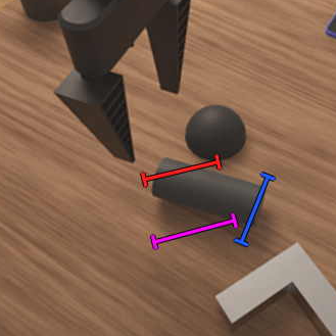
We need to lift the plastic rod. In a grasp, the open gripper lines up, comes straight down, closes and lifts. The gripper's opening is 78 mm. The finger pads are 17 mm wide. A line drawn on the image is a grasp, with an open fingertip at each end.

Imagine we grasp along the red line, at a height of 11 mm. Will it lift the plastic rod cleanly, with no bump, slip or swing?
No.
